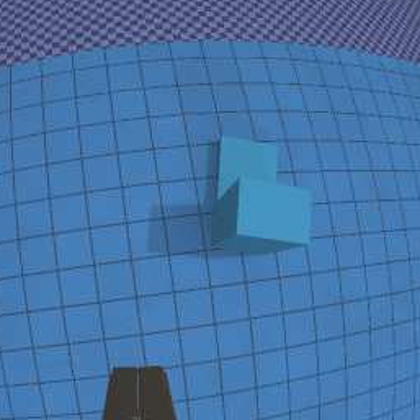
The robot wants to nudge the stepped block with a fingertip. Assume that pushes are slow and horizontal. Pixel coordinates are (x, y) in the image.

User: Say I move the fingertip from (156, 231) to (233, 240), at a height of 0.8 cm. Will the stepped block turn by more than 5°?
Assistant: Yes.
